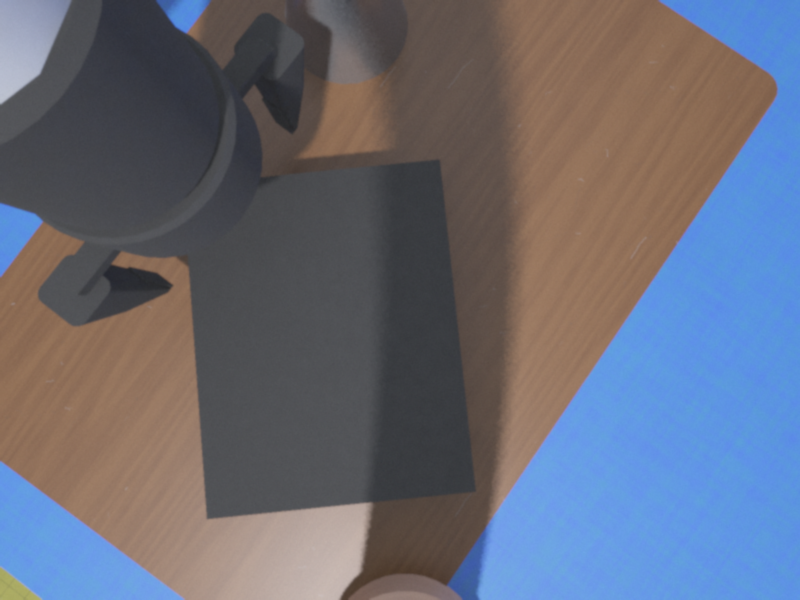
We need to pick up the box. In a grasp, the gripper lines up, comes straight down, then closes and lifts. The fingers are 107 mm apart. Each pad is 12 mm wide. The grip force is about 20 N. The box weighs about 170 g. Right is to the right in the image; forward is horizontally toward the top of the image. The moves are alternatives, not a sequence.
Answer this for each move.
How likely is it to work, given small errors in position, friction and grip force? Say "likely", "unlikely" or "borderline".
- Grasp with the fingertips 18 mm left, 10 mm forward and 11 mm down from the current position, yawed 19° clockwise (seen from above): unlikely
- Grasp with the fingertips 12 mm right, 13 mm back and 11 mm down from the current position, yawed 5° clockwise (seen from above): unlikely
